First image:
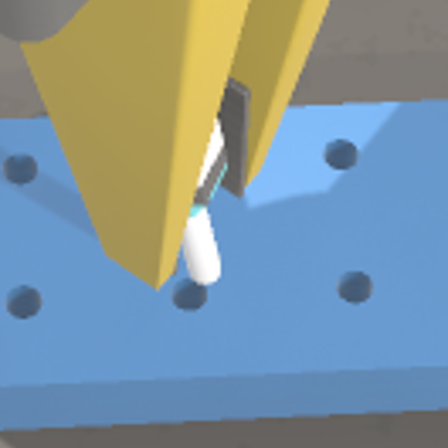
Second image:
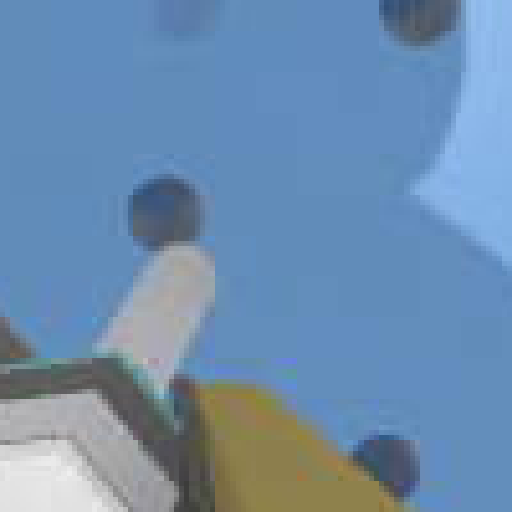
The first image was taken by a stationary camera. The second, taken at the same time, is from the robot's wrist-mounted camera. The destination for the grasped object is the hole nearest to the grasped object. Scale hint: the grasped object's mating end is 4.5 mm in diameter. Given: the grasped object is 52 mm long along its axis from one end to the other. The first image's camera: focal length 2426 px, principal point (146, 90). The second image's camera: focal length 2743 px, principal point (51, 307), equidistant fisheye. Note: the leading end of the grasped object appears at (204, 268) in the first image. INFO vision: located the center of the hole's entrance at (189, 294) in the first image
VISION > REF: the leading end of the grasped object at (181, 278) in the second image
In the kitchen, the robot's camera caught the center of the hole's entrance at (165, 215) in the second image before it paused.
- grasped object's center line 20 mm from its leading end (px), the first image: (191, 217)
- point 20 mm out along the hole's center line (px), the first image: (190, 224)
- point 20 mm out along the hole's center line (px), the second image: (179, 290)
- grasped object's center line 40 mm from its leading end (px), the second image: (67, 479)
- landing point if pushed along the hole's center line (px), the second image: (175, 245)
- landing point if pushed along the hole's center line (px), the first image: (203, 298)

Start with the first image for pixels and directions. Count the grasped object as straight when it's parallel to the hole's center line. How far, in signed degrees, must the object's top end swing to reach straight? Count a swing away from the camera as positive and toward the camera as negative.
+9°

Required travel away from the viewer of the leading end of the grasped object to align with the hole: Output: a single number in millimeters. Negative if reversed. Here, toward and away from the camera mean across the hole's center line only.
0.6

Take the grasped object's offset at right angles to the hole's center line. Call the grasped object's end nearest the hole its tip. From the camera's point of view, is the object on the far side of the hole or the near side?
The near side

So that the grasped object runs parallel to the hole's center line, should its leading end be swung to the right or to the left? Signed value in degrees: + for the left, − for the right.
6

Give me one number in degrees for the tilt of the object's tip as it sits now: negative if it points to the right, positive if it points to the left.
-6°
